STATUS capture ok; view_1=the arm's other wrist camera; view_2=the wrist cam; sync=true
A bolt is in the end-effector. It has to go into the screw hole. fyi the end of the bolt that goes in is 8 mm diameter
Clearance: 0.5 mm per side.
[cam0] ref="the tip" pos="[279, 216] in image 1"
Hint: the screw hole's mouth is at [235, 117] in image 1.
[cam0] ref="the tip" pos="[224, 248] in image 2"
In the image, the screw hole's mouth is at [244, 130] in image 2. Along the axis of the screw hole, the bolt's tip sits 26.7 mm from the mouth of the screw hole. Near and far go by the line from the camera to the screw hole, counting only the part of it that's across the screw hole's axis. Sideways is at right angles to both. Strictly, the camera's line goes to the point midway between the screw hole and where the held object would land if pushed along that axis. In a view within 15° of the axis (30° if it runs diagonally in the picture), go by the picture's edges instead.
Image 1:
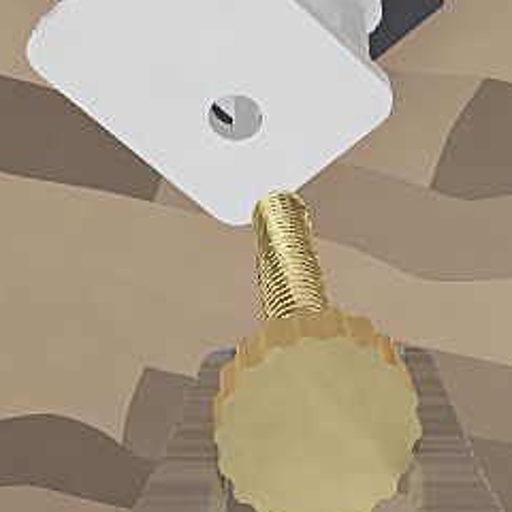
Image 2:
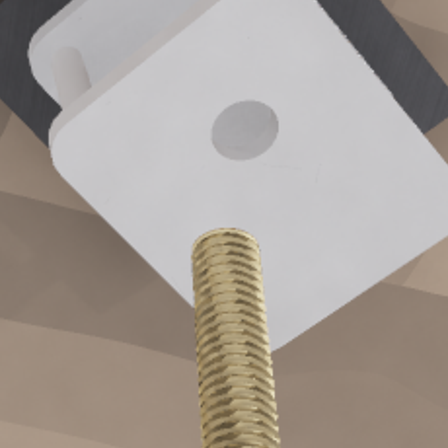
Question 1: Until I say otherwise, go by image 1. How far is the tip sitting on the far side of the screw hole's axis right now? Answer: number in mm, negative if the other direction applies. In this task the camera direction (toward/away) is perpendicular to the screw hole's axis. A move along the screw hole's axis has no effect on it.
-2.9

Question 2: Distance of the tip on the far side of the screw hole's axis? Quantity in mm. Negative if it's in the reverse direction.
-2.9

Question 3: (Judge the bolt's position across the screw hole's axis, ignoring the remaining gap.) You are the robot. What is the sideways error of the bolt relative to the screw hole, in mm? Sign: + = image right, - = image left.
+8.0 mm

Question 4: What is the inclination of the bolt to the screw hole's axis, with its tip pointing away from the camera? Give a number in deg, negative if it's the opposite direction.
17

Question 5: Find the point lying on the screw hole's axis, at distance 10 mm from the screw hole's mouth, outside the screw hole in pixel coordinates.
[230, 155]

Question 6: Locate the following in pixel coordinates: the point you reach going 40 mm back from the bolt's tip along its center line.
[309, 382]

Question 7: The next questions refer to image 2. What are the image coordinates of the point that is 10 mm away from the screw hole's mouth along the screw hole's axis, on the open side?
[263, 165]

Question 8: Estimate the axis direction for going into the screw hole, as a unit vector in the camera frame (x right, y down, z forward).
[0.00, -0.53, 0.85]

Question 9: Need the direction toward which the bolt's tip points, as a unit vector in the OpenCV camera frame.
[0.11, -0.74, 0.66]

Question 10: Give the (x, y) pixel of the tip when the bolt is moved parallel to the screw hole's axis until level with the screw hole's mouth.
[180, 144]

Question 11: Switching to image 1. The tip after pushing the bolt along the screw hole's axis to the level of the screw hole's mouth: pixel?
[285, 106]

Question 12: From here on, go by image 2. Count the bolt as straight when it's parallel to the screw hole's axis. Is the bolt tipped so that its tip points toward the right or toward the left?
Its tip points toward the right.

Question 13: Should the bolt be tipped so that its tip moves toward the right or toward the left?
Its tip should move toward the left.
